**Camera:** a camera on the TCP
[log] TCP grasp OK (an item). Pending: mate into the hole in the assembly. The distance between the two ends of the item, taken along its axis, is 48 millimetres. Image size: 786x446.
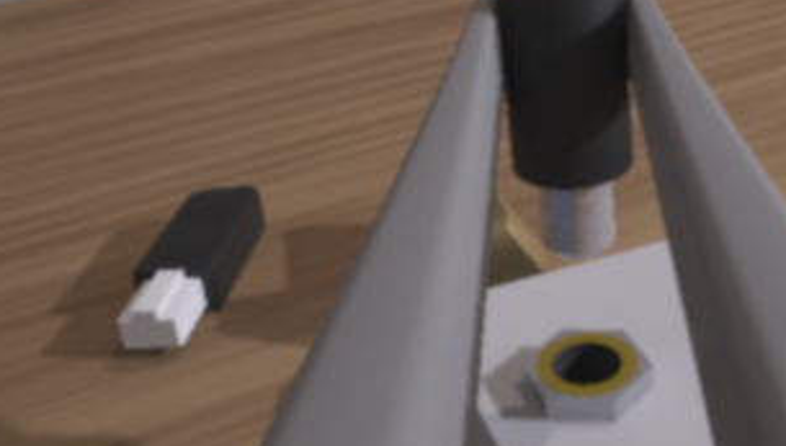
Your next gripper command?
It's lined up and straight, so push it straight in.

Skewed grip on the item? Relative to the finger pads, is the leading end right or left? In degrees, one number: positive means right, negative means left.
0.0

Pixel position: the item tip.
(578, 246)

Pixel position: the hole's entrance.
(586, 363)

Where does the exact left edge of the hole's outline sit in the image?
(551, 365)

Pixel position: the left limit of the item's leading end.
(553, 247)

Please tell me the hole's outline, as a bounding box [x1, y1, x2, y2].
[551, 342, 622, 386]

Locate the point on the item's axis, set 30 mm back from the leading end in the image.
(565, 57)

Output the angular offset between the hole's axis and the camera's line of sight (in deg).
53.2°

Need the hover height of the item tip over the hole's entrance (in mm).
21.2 mm

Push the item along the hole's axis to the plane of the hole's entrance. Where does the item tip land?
(586, 363)
